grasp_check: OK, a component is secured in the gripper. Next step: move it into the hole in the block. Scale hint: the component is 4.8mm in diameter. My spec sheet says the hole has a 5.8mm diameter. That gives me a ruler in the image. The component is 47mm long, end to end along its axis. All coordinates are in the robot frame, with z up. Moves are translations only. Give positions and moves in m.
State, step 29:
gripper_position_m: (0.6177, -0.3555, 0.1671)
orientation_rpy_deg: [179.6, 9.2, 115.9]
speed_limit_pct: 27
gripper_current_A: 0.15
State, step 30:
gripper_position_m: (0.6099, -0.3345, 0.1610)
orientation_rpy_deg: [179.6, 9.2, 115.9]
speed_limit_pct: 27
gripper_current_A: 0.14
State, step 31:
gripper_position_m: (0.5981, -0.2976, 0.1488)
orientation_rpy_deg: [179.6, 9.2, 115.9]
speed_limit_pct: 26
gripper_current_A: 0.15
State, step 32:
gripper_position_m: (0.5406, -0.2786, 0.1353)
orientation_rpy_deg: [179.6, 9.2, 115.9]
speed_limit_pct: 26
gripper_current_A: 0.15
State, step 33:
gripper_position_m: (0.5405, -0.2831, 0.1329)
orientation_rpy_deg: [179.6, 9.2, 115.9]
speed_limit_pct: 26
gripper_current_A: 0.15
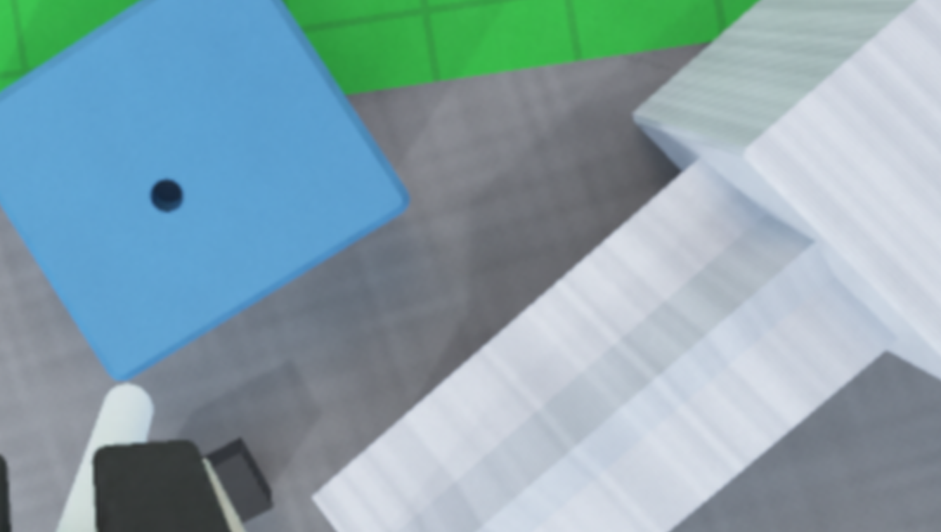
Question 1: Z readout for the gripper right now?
0.1329 m

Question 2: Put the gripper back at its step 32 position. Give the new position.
(0.5406, -0.2786, 0.1353)

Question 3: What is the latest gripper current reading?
0.15 A

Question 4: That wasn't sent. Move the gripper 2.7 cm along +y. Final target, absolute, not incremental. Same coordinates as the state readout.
(0.5405, -0.2561, 0.1329)
